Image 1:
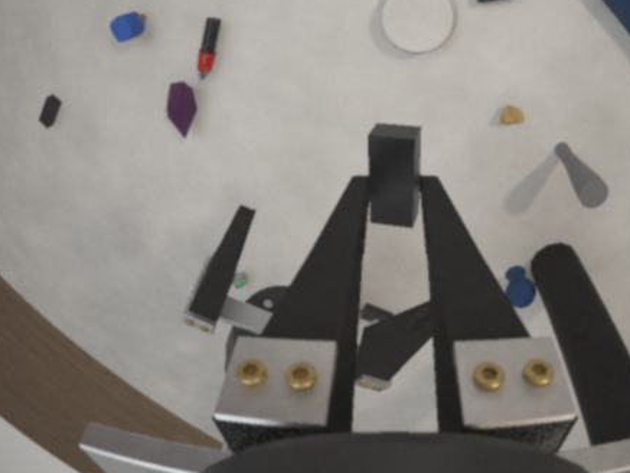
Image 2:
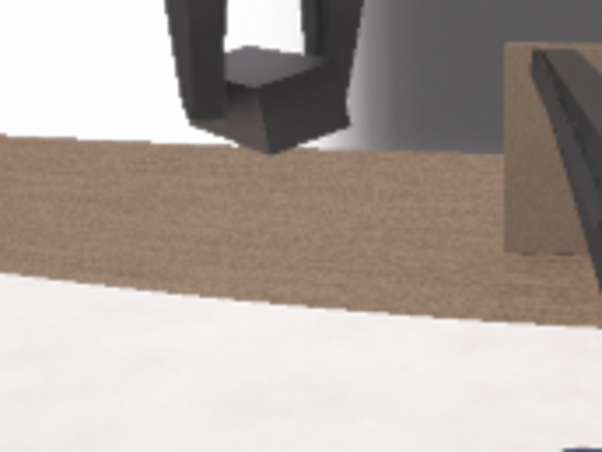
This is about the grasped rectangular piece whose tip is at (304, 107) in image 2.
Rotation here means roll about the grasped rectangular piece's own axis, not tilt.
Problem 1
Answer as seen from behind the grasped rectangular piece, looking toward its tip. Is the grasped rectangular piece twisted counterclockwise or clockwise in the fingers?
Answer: clockwise

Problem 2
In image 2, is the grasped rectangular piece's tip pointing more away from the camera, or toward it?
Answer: toward
